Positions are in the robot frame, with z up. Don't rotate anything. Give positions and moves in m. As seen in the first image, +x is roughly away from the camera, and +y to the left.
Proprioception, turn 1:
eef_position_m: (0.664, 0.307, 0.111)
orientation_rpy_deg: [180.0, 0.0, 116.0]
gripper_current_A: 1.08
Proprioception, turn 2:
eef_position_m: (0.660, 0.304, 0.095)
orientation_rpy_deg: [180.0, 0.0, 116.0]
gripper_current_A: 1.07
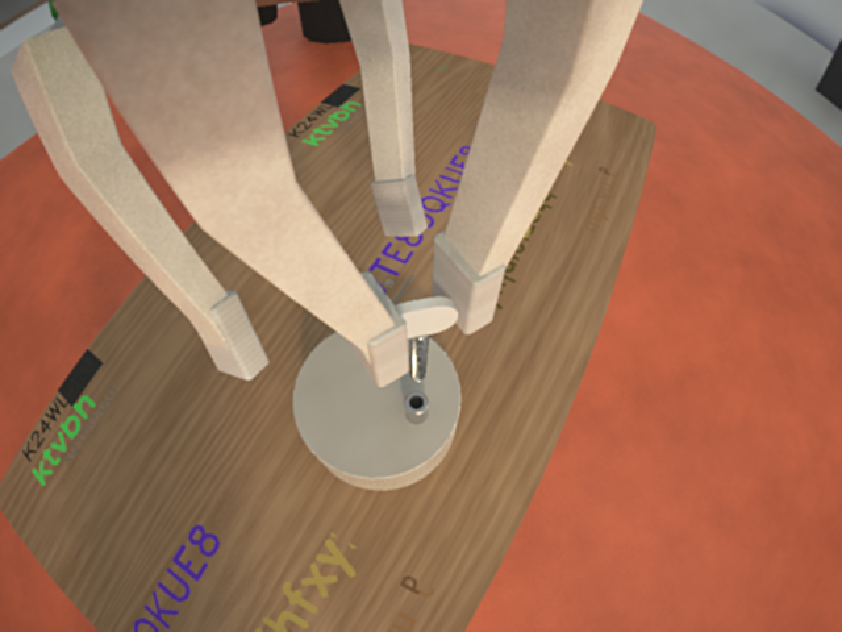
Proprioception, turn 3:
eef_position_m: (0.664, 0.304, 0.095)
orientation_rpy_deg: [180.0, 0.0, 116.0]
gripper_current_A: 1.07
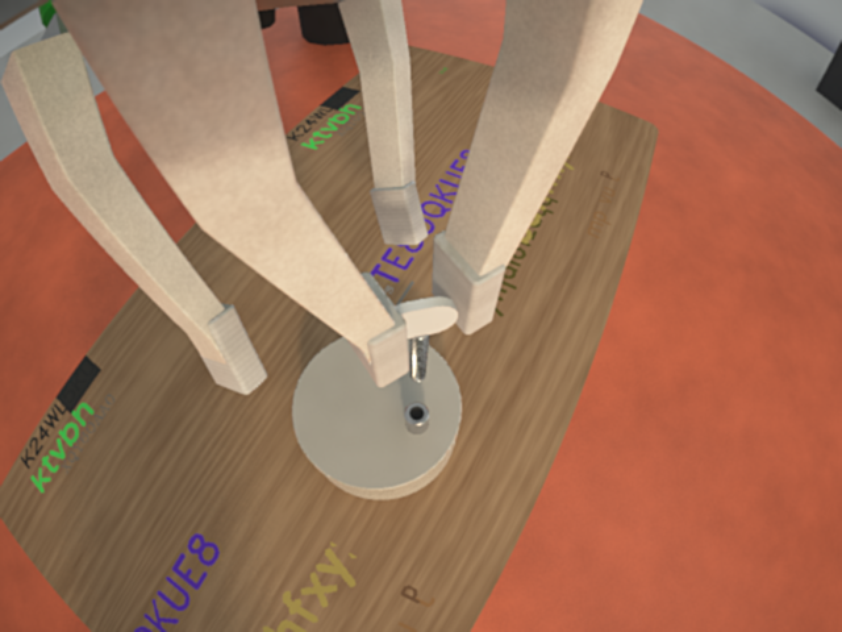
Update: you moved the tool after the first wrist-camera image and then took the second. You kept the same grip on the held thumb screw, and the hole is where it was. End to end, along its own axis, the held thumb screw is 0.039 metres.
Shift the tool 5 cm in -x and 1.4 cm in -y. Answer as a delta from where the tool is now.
(-0.050, -0.014, 0.000)
